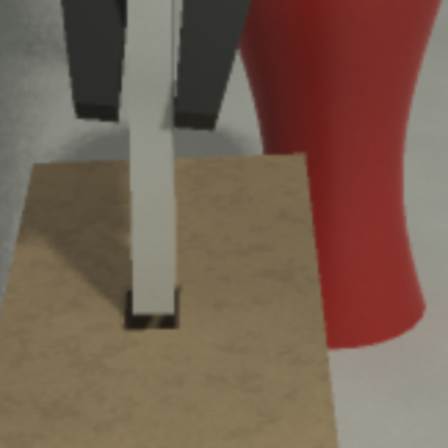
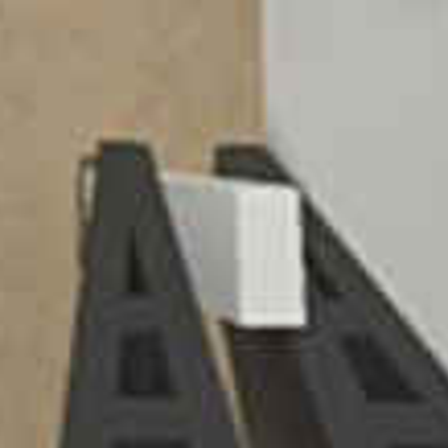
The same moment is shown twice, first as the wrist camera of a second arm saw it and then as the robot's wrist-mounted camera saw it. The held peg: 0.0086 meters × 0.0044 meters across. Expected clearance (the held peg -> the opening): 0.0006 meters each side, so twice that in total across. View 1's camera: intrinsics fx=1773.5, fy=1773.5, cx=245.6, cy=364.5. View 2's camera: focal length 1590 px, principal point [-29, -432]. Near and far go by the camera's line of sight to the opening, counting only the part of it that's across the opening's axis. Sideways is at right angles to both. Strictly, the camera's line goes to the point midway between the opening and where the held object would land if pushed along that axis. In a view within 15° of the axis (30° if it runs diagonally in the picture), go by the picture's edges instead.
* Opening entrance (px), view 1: [149, 305]
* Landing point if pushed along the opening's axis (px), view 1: [155, 305]
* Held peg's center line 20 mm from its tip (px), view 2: [162, 229]
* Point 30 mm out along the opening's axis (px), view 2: [214, 261]
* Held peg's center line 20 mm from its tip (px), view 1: [152, 126]
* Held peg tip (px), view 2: [108, 216]
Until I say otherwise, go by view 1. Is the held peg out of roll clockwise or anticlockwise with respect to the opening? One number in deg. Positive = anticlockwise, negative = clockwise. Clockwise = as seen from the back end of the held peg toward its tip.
0
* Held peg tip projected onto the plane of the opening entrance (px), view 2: [103, 213]
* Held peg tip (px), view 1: [154, 292]
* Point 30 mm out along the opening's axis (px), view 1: [133, 43]
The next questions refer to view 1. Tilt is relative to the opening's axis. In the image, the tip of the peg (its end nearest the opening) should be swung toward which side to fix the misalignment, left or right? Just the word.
right
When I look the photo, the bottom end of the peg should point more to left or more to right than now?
right
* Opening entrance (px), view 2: [109, 212]
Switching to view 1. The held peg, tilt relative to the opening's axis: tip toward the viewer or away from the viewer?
Away
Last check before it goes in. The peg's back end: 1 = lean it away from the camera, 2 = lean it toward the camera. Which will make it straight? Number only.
1
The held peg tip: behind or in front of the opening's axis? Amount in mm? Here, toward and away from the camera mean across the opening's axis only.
0 mm
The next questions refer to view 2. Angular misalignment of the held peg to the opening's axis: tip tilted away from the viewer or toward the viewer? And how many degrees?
4° away
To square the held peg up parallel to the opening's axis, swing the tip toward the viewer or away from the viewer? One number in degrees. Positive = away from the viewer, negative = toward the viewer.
-4
